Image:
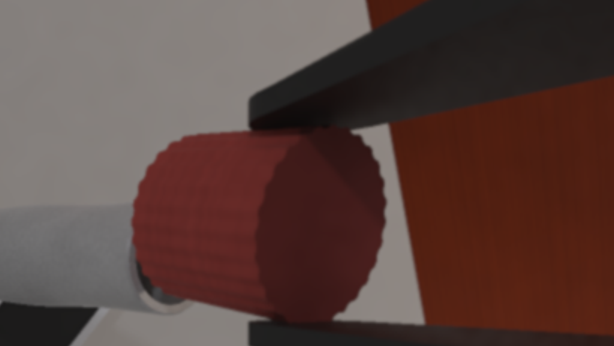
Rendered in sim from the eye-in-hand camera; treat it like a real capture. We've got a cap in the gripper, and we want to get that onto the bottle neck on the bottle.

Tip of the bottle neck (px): [172, 257]
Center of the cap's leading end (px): [194, 217]
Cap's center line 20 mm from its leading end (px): [301, 226]
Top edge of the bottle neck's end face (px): [172, 200]
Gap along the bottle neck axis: 9.2 mm
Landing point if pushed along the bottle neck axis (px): [155, 219]
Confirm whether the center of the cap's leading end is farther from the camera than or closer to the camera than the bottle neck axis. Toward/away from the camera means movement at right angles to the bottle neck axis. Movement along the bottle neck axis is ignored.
Closer
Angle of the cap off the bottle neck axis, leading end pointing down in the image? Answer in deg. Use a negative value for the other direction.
-6
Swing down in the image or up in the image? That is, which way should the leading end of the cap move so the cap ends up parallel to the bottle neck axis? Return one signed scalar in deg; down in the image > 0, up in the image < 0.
6
